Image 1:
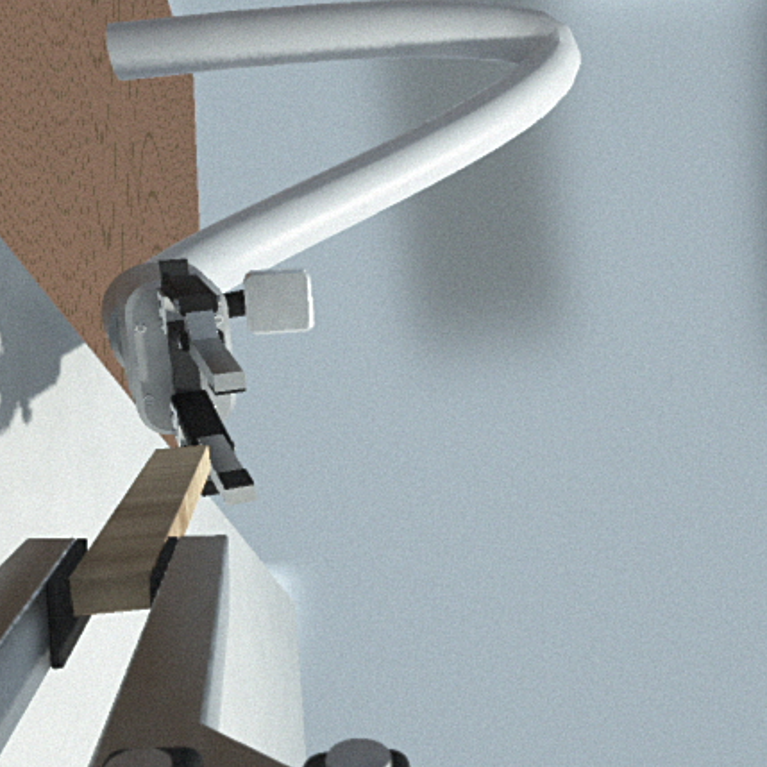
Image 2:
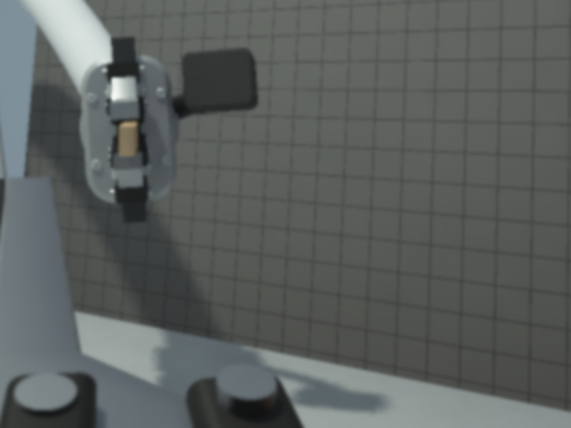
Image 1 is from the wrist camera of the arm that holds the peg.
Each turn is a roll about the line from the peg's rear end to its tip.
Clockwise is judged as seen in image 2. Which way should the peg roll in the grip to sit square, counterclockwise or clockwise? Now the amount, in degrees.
Counterclockwise, 5°
